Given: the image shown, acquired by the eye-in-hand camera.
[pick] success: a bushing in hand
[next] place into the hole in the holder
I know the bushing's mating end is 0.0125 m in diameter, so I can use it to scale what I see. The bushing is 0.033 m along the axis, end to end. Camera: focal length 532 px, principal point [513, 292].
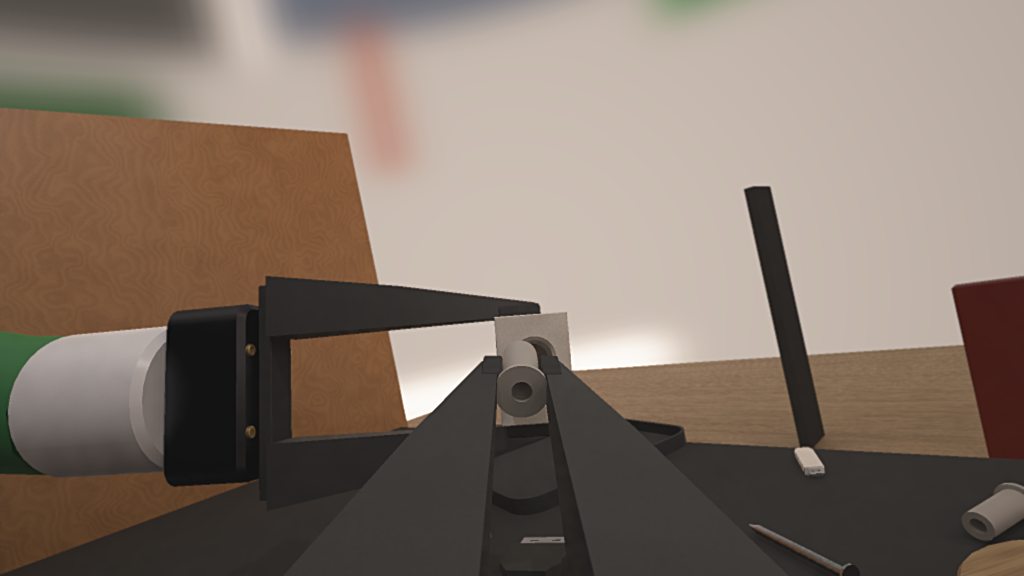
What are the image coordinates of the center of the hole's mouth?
[534, 358]
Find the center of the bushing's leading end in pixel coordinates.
[519, 356]
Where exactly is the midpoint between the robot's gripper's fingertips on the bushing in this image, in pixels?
[520, 369]
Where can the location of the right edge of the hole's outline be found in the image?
[553, 358]
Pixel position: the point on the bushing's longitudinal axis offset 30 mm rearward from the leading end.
[521, 387]
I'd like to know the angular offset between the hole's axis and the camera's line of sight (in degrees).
2.9°
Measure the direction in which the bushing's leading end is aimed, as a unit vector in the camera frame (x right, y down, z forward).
[-0.01, -0.20, 0.98]
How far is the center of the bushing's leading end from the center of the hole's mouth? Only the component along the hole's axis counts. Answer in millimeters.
Unclear when looking along the axis: roughly 2 to 24 mm. A look from the side would help.
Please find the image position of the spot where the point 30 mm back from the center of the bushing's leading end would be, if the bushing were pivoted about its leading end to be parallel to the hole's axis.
[521, 353]
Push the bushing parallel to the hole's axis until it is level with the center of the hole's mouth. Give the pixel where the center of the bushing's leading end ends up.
[519, 357]
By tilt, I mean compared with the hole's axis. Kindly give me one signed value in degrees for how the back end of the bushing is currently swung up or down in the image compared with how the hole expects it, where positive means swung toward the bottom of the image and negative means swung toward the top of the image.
+20.6°
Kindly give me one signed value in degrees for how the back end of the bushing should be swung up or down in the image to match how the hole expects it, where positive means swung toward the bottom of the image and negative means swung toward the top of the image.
-20.6°
